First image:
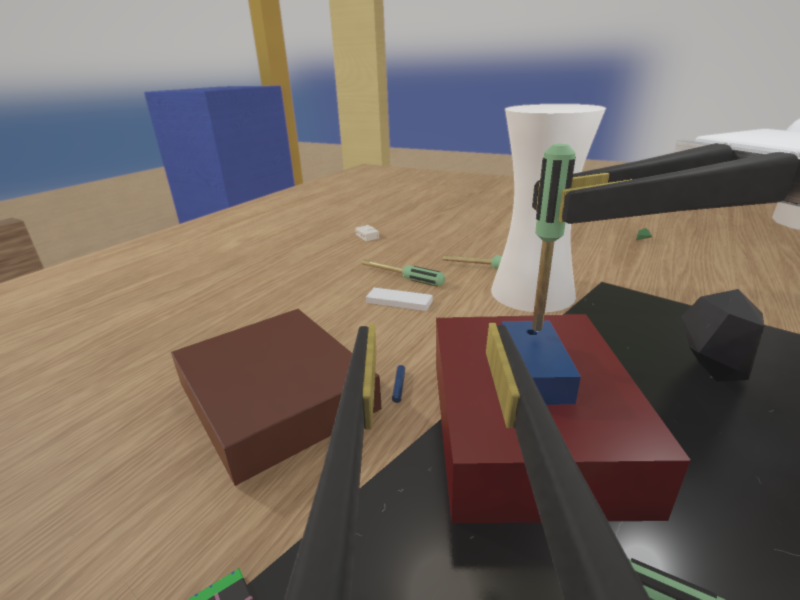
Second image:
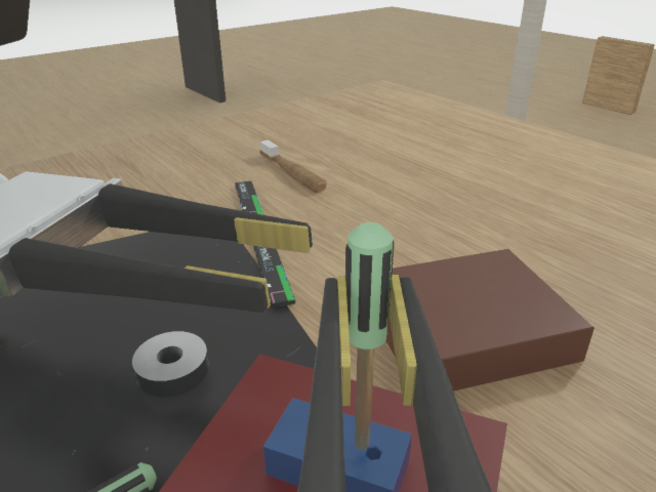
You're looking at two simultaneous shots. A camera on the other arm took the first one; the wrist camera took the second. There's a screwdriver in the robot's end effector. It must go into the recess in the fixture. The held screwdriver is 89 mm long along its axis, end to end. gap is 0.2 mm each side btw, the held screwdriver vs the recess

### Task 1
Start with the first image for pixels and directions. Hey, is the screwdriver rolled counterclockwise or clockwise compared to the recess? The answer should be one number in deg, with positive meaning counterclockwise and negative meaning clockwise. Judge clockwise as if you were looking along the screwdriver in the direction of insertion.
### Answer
0.0
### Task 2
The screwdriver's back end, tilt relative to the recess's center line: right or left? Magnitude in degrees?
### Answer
Right, 0.1 degrees
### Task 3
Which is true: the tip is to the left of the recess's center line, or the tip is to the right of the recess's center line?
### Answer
Right
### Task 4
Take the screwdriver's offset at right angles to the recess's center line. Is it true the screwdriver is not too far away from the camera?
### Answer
Yes
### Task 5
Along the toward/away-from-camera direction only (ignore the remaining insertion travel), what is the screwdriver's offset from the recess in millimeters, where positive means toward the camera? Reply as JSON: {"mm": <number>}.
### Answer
{"mm": 3.5}
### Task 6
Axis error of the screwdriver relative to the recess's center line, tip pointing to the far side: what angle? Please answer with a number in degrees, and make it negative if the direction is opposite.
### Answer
-0.1
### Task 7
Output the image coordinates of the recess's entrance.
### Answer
(531, 331)
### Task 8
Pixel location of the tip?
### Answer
(537, 329)
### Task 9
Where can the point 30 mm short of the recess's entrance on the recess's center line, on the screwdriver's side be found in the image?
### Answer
(538, 279)
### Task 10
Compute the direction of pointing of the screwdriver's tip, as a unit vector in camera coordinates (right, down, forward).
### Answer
[0.03, 0.89, 0.46]
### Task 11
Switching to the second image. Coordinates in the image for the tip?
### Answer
(361, 444)
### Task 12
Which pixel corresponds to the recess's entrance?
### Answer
(373, 452)
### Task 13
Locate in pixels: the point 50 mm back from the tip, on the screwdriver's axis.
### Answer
(366, 337)
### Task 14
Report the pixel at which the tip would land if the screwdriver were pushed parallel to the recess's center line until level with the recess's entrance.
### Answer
(361, 452)
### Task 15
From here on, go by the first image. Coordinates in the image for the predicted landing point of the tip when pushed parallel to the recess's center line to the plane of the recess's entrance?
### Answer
(536, 335)
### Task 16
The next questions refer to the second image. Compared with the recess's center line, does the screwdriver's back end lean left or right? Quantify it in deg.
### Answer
0.0 degrees
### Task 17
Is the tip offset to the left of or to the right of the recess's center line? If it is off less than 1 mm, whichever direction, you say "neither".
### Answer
Left
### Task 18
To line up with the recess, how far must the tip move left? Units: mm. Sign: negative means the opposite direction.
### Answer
-4.2
